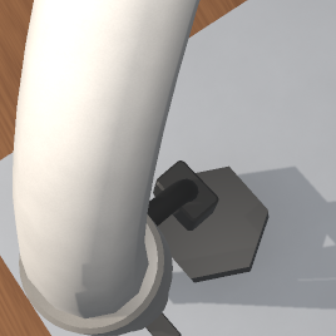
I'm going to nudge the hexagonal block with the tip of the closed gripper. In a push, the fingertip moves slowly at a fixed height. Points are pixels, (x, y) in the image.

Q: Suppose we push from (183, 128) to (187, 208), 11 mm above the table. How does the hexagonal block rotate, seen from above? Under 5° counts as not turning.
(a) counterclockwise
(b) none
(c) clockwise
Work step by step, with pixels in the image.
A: In the image, it goes mostly down.
The center of mass is at (211, 225).
The push's line passes left of the center of mass.
Pushing down, left of the center of mass, turns it counterclockwise.
Answer: a
